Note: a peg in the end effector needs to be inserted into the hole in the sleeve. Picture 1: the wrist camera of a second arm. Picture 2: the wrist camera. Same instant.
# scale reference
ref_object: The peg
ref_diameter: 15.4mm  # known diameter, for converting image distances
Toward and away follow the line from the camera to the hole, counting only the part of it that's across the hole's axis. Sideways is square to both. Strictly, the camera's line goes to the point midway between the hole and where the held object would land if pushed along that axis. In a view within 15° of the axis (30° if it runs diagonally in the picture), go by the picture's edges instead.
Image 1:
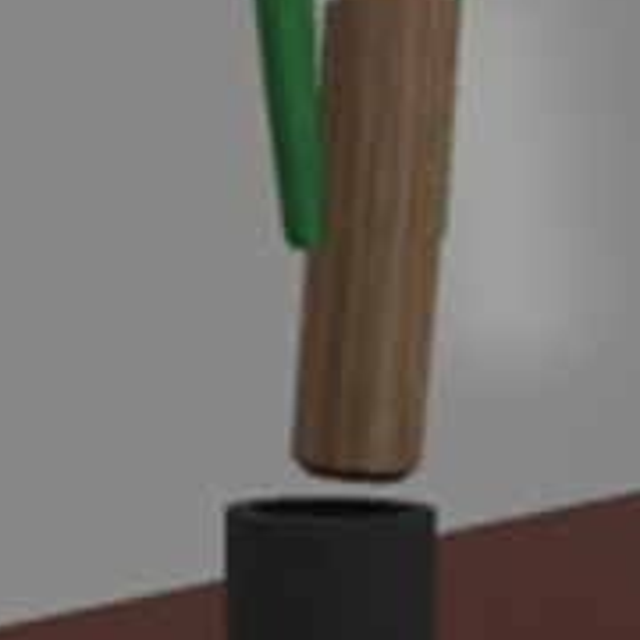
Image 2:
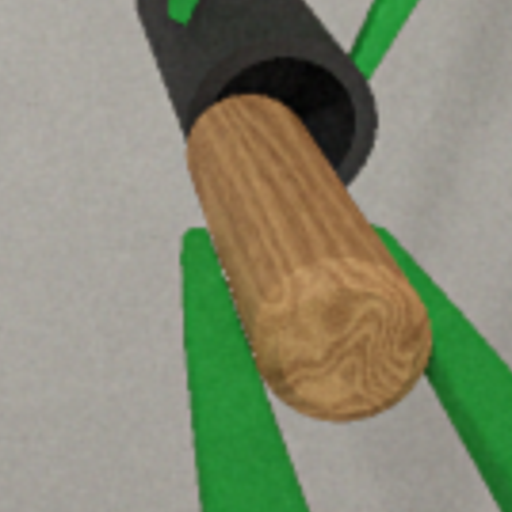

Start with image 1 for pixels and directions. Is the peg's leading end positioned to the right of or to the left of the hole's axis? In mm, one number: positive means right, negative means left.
3

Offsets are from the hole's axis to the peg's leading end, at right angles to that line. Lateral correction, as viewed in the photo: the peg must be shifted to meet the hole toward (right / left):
Left
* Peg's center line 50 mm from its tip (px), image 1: (389, 45)
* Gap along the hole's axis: 3 mm

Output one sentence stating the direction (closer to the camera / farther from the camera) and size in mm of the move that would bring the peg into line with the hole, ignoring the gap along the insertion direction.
Move it 5 mm closer to the camera.

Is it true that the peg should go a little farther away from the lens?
No
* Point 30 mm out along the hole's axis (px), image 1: (327, 248)
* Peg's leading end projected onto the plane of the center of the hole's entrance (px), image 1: (353, 503)
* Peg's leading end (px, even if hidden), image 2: (245, 149)
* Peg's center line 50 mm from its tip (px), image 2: (331, 320)
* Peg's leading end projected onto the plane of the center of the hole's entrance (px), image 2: (240, 139)
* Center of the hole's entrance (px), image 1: (328, 507)

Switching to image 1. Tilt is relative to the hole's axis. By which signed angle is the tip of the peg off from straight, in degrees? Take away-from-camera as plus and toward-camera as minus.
+3°

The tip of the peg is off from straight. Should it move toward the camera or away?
toward
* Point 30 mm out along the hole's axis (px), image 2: (341, 230)
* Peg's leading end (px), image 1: (353, 476)

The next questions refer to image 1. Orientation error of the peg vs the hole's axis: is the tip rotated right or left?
Left

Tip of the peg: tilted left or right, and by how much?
Left by 5°
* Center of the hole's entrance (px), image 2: (282, 126)
